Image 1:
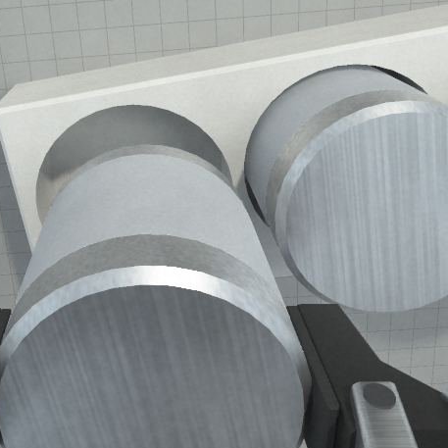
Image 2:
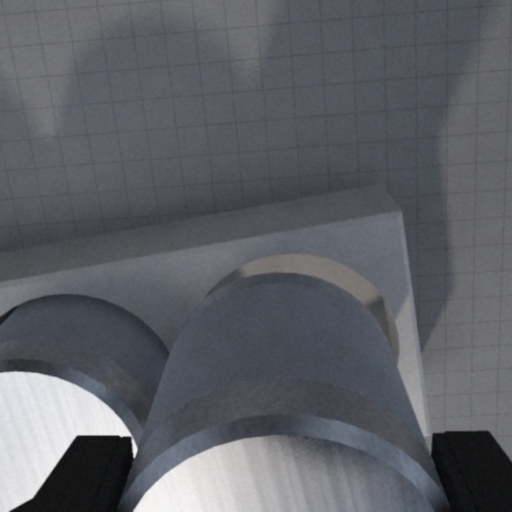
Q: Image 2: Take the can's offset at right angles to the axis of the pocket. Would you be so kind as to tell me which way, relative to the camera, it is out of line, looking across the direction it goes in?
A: Toward the camera

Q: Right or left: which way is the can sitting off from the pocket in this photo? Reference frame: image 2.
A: left

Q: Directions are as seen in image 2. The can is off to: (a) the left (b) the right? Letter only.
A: a

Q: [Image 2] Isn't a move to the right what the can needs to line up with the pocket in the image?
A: Yes
